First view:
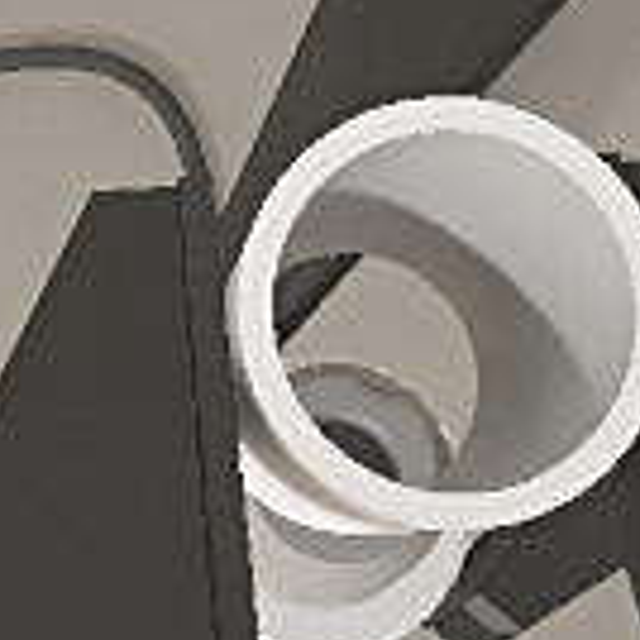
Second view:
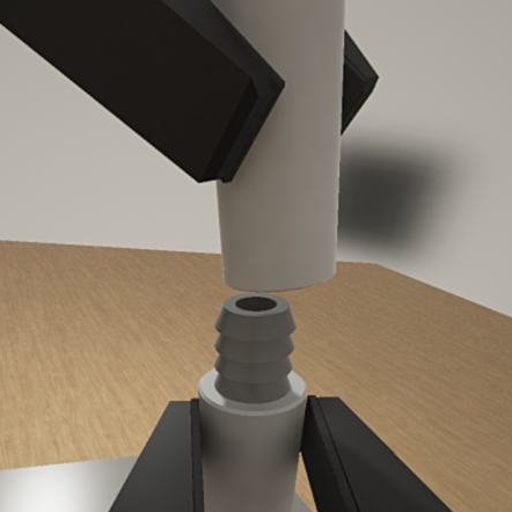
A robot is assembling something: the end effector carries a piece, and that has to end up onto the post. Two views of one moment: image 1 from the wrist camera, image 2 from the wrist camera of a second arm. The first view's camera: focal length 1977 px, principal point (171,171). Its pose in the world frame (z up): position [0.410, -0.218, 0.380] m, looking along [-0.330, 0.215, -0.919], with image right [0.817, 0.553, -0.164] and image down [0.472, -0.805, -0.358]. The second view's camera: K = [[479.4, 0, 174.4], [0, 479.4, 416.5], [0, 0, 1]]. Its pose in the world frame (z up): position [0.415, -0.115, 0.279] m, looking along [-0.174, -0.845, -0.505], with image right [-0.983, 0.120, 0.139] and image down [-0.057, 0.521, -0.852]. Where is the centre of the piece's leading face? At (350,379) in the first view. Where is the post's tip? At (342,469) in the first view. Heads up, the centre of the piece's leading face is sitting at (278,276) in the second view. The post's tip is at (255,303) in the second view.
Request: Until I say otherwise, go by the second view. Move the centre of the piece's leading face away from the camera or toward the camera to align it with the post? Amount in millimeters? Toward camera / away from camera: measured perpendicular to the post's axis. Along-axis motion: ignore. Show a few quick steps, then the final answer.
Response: Leading end at (278,276), post at (255,303)
Gap along the axis ≈ 6.1 mm
Pushed straight on, it lands at (275,310)
Its miss has a component of 6.1 px toward the camera
Scale that way ≈ 1.97 px/mm
Offset = 6.1 / 1.97 = 3.1 mm
Final answer: Away, 3.1 mm
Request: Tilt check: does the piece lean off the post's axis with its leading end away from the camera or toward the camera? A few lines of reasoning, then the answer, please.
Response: If it were straight, the piece would be seen about 73° from end-on
It's seen about 75° from end-on
Its back end leans 75 - 73 = 2° away from the camera, so its leading end points toward the camera
Final answer: Toward
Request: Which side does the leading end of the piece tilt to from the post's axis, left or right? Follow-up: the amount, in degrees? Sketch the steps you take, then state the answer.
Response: Leading end at (278,276)
30 mm back along its center line: (273,64)
If it were straight, that would be at (294,61)
The difference has a component of 20.5 px left
At about 7.28 px/mm, that's 20.5 / 7.28 = 2.8 mm
Its back end leans asin(2.8 / 30) = 5° that way, so its leading end points right
Final answer: Right, 5°
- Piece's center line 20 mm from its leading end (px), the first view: (395,349)
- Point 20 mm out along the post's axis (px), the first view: (374,419)
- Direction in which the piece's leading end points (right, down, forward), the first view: [-0.03, 0.18, 0.98]
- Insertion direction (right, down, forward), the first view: [-0.01, 0.28, 0.96]
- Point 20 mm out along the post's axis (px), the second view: (261,186)
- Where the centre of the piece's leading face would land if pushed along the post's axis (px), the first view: (342,396)
